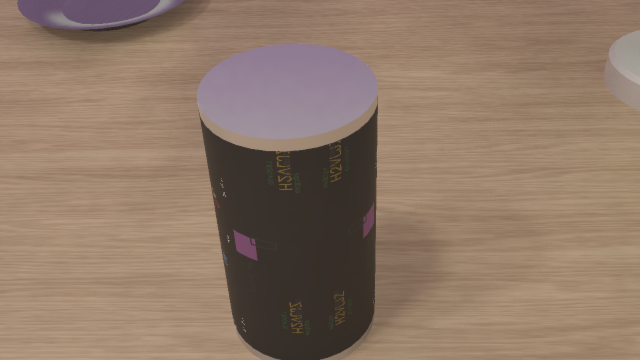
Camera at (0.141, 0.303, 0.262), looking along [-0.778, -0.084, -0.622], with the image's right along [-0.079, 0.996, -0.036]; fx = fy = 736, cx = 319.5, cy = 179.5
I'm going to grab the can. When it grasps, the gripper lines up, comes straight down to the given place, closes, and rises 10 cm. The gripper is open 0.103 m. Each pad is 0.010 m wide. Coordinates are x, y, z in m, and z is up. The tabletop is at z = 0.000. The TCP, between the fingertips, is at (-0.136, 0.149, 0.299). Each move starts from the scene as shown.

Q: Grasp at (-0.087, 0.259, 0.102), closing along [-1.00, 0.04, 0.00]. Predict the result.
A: It's held firmly, and lifts cleanly.

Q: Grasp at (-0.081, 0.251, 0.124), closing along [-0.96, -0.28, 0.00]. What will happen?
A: The fingers miss it, and close on air.

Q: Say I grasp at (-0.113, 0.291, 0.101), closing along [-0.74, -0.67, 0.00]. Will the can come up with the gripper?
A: No

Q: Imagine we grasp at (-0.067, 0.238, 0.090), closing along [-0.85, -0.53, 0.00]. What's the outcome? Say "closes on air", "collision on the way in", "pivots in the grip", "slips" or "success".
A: slips

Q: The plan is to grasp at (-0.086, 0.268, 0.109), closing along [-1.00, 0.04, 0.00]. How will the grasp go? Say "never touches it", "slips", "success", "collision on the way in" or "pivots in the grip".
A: success

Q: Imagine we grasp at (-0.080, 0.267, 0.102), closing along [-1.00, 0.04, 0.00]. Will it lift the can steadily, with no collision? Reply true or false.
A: true
